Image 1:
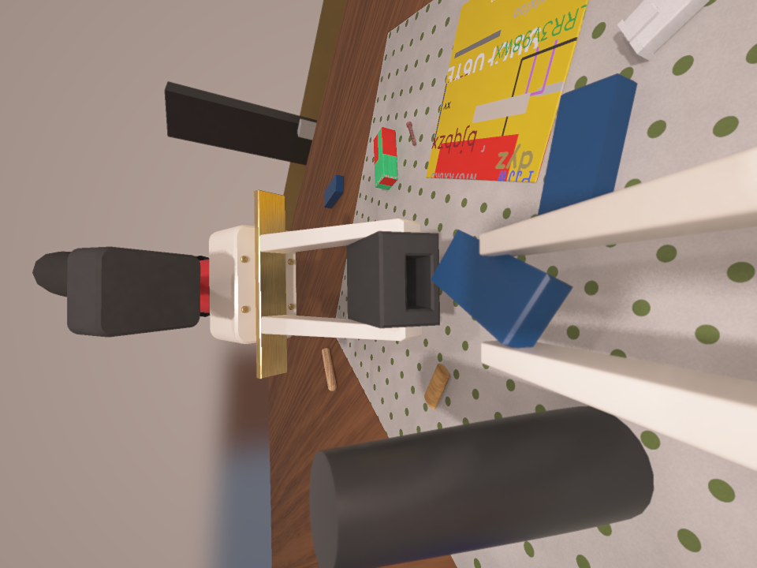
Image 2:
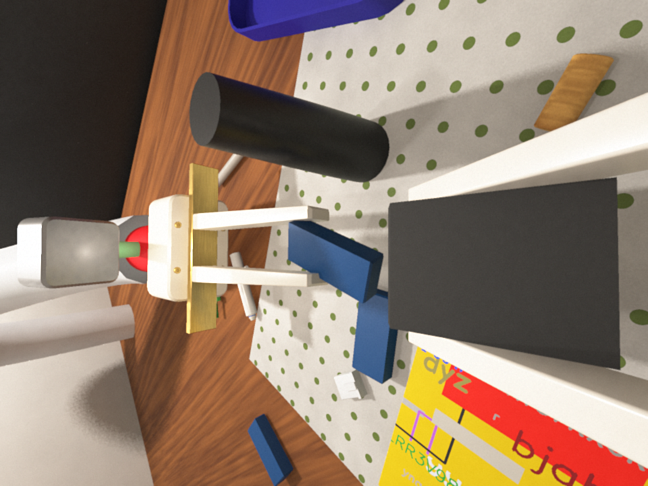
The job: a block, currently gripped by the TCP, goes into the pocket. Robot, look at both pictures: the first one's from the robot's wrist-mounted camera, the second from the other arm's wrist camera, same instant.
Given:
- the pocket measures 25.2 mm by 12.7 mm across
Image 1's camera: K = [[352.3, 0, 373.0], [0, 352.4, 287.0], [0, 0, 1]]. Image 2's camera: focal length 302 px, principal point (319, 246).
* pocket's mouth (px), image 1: (419, 282)
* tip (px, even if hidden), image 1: (453, 258)
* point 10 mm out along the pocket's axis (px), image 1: (429, 281)
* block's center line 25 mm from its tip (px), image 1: (484, 280)
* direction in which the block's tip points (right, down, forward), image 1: [-0.25, -0.38, 0.89]
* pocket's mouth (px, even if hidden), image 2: (409, 260)
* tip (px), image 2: (374, 279)
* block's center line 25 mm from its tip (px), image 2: (333, 258)
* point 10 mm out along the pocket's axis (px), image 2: (387, 260)
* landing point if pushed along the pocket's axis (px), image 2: (415, 282)
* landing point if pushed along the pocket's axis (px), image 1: (430, 262)

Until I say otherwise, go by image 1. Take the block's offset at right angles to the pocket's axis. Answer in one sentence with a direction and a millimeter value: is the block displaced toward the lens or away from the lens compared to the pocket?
It is displaced 6.9 mm away from the lens.

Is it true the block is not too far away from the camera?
No

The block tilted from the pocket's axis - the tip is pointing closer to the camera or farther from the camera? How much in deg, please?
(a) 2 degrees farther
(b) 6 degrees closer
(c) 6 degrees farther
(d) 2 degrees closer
c

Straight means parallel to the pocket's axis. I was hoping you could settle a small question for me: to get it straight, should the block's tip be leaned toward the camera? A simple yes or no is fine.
Yes

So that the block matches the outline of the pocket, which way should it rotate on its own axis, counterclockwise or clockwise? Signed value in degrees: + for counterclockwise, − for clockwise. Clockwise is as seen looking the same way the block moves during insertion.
21

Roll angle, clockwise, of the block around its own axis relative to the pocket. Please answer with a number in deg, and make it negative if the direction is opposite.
21

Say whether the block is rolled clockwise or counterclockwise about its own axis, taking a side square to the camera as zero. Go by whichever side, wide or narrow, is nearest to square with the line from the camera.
counterclockwise

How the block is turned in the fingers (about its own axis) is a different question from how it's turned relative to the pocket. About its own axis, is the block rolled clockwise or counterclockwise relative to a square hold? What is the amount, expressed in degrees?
22 degrees clockwise

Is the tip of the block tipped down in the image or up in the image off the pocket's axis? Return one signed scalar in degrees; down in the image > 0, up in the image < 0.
-22

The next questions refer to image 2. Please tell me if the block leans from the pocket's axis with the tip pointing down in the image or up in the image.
down

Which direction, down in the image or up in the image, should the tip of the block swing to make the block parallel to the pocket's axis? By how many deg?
22 degrees up
